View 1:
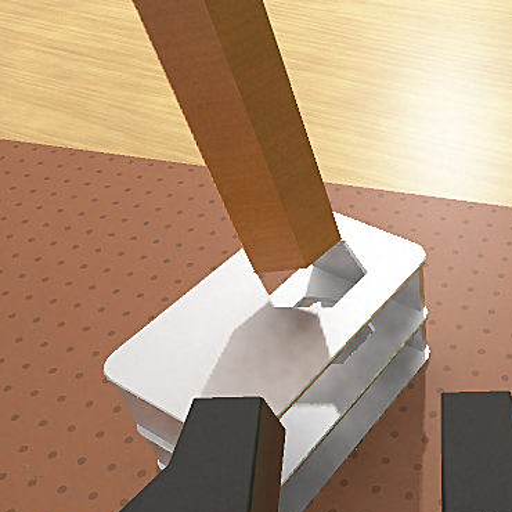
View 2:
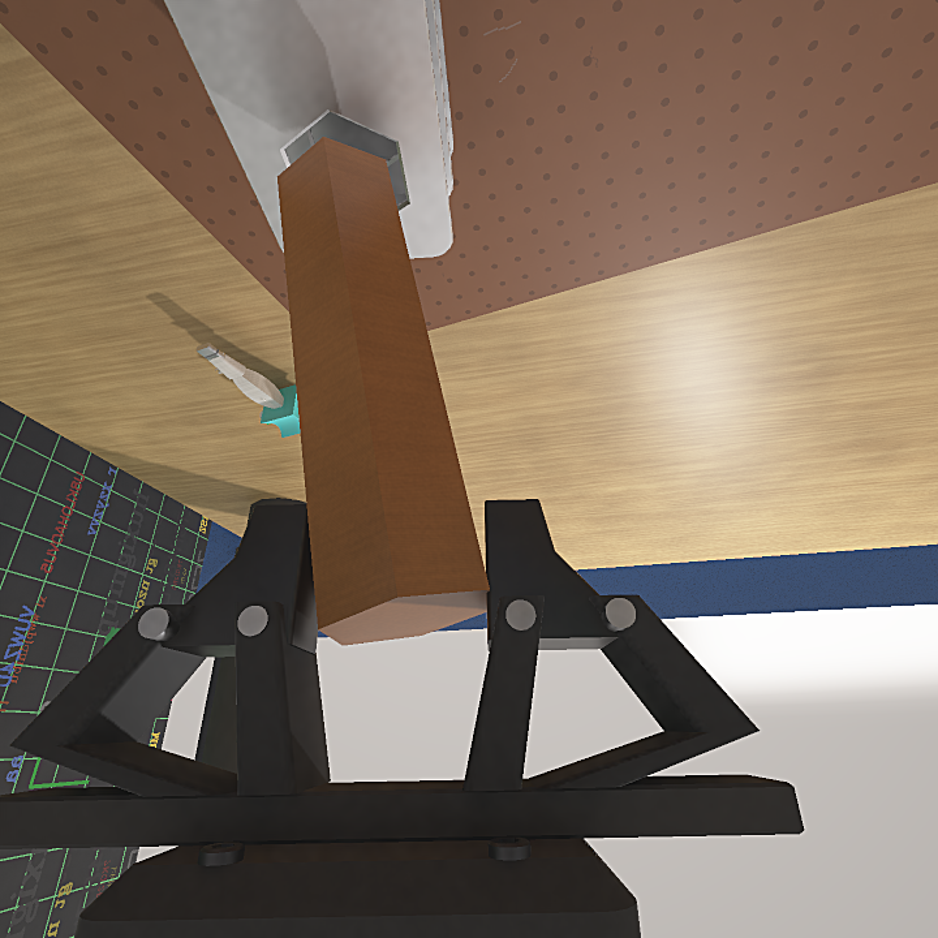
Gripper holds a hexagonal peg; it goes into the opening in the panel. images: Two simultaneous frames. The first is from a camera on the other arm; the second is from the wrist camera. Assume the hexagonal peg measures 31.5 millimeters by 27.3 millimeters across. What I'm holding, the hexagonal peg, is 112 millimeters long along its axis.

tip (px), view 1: [292, 244]
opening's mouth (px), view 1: [310, 272]
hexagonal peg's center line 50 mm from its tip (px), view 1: [228, 80]
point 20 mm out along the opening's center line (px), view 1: [300, 222]
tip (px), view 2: [339, 196]
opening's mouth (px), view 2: [348, 177]
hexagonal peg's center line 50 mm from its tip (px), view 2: [364, 340]
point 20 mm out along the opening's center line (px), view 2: [341, 226]
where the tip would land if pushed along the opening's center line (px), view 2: [344, 161]
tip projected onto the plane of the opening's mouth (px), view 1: [300, 280]
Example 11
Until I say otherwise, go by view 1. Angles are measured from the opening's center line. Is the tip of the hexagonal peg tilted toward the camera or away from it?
toward
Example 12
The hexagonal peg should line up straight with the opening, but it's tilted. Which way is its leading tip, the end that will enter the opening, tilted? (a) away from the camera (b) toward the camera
b
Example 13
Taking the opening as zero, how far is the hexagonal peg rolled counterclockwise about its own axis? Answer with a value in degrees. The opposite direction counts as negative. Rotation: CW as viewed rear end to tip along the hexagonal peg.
-2
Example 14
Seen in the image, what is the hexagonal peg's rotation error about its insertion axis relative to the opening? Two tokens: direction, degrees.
clockwise 2
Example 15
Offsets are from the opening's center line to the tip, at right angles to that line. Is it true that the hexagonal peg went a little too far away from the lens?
No
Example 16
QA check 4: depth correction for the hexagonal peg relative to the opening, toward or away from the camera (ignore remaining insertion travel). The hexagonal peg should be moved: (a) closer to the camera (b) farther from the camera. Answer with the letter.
b
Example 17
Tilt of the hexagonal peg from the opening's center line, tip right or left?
right
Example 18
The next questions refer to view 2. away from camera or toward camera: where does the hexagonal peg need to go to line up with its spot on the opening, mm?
away from camera, 5 mm
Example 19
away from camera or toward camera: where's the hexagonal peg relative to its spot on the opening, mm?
toward camera, 5 mm
